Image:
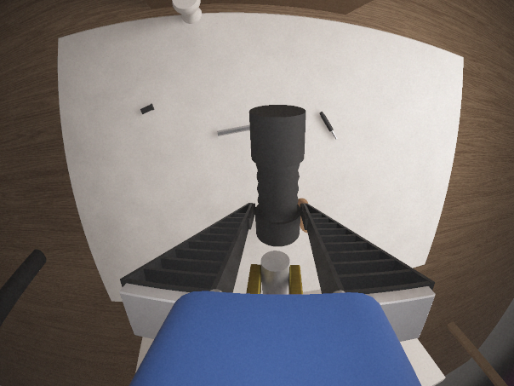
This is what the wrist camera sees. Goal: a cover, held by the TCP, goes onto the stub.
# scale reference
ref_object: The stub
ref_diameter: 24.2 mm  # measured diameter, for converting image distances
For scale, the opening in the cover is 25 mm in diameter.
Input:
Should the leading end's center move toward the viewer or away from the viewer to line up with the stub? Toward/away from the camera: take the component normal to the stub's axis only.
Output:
Toward
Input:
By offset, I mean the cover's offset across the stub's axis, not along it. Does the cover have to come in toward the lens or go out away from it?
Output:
in
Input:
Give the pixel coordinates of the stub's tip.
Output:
(275, 260)
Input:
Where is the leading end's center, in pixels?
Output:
(277, 232)
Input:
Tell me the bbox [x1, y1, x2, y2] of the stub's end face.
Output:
[260, 250, 289, 271]
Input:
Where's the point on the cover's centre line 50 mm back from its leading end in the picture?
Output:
(277, 175)
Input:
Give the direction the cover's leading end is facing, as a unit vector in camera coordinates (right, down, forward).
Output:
[0.01, 0.87, 0.49]
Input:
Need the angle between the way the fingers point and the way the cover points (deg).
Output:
73°
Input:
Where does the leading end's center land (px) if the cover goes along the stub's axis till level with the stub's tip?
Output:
(277, 255)
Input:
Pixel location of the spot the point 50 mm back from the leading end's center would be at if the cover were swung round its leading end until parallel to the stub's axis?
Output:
(278, 175)
